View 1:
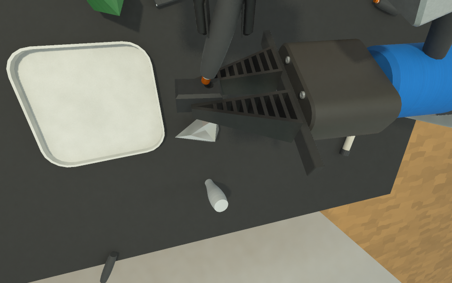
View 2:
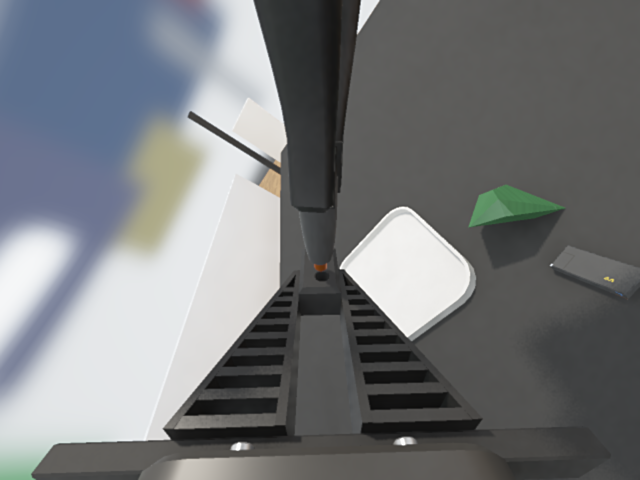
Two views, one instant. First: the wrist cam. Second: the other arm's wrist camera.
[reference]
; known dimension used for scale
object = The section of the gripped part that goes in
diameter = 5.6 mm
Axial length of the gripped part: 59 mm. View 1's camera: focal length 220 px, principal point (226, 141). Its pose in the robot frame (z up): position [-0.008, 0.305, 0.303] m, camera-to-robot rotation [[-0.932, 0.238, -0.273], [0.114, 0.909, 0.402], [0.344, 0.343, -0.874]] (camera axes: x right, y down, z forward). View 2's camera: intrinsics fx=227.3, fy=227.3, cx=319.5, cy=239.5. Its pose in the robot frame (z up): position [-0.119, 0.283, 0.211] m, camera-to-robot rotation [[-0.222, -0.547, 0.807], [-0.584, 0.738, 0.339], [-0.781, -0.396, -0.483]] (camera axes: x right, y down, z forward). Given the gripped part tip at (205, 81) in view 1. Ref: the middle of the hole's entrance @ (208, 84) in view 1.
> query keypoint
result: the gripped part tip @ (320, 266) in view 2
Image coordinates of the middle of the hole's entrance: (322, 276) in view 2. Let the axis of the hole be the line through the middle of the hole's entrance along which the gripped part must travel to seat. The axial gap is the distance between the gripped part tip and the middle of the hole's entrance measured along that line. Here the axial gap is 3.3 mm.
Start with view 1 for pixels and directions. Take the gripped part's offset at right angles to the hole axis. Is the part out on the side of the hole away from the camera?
No
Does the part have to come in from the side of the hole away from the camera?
No
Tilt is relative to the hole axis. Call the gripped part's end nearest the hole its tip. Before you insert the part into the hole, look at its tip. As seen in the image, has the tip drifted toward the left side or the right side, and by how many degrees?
The left side, 10.8 degrees
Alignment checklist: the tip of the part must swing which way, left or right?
right
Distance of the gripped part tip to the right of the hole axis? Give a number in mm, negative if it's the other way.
-2.5
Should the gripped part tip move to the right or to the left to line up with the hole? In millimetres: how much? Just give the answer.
right, 2.5 mm
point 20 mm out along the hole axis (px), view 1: (210, 60)
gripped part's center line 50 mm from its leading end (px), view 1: (229, 6)
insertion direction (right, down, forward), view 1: [-0.12, 0.51, 0.85]
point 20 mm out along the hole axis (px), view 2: (321, 238)
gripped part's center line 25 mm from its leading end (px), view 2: (318, 223)
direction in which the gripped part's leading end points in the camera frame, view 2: [0.03, 0.71, 0.71]
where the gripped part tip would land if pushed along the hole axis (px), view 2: (320, 272)
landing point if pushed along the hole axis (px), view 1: (205, 85)
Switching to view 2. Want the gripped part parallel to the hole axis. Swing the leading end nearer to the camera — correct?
yes
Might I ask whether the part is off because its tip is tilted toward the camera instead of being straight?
No
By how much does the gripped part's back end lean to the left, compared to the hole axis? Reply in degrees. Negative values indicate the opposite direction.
1.2
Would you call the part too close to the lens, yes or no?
No
